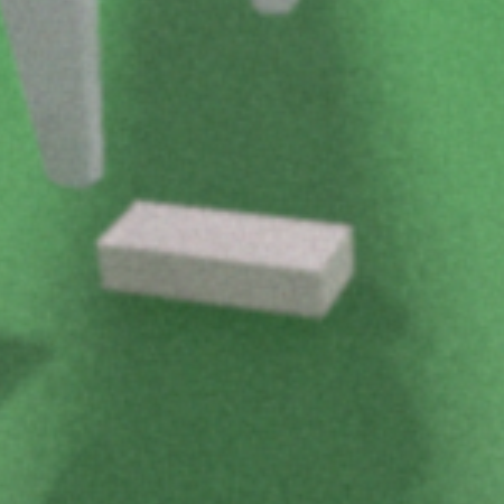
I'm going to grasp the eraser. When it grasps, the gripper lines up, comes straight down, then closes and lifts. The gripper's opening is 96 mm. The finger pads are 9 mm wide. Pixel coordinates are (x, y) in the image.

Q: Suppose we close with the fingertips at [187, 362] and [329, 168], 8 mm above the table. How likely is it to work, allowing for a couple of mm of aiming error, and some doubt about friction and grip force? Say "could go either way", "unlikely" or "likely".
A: likely
